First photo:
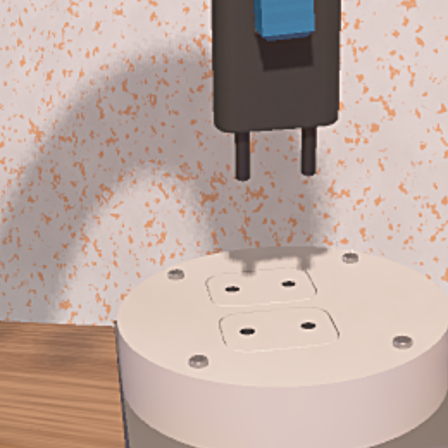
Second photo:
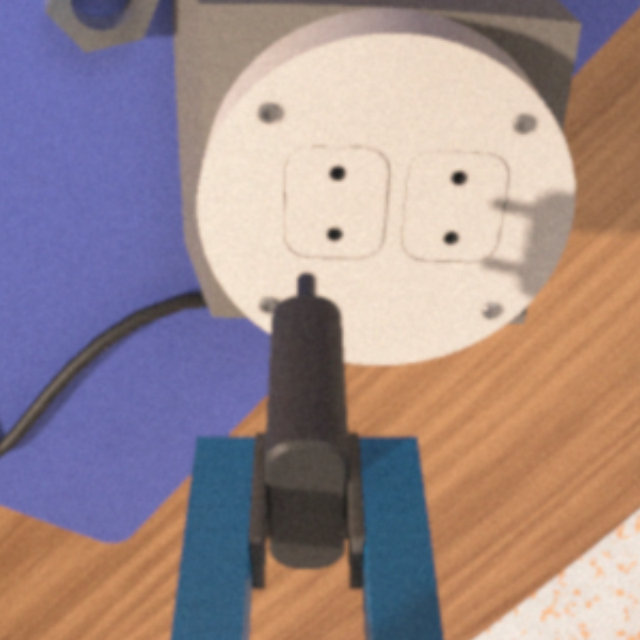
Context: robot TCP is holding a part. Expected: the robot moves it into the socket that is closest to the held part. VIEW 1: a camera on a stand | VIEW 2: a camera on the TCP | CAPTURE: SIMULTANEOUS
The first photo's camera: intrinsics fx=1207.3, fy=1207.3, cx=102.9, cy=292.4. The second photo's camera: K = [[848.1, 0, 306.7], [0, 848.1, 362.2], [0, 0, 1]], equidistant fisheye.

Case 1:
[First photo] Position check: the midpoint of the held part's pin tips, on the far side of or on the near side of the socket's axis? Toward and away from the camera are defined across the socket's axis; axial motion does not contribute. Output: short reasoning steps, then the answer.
The first photo: tip at [275, 177], socket at [277, 328]
The second photo: tip at [306, 314], socket at [336, 204]
Let g be the gap along the axis, d the offset away from the first photo's camera, and s the offset to the right in the first photo
s ≈ 0.6 mm
In the first photo it looks 43.4 mm out along the axis: 0.9 g + 0.44 d = 43.4
In the second photo it looks -7.9 mm across the axis (right is positive): 0.97 d - 0.26 s = -7.9
Solving: g = 52.1 mm, d = -8.0 mm
=> Near side
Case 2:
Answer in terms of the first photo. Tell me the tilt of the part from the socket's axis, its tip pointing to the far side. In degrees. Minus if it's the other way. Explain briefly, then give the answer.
If it were straight, the part would be seen about 71° from end-on
It's seen about 72° from end-on
Its back end leans 72 - 71 = 1° to the far side, so its tip points to the near side
=> -1
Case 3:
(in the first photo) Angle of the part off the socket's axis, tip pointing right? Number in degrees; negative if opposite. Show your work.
Tip at [275, 177]
30 mm back along its center line: [275, 73]
If it were straight, that would be at [273, 73]
The difference has a component of 2.8 px right
At about 3.66 px/mm, that's 2.8 / 3.66 = 0.8 mm
Its back end leans asin(0.8 / 30) = 2° that way, so its tip points left
=> -2
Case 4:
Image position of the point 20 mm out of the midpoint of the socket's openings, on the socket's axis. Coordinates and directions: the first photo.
[276, 269]
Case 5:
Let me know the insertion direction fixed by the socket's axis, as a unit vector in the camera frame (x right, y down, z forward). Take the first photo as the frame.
[0.08, 0.91, 0.40]
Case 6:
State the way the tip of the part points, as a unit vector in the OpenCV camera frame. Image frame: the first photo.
[0.06, 0.91, 0.40]
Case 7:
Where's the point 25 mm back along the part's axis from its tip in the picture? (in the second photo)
[306, 391]
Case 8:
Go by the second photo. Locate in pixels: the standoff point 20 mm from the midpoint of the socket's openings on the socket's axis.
[338, 242]
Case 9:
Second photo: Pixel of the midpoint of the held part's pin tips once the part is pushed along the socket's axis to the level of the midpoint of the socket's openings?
[306, 201]
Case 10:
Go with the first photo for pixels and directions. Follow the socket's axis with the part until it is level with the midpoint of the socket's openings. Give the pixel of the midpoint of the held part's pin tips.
[280, 340]
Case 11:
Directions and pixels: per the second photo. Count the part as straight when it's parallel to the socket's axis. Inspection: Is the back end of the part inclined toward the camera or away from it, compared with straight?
The back end is inclined 2° away from the camera.
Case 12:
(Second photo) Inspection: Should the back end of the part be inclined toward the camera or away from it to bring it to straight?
The back end should be inclined 2° toward the camera.
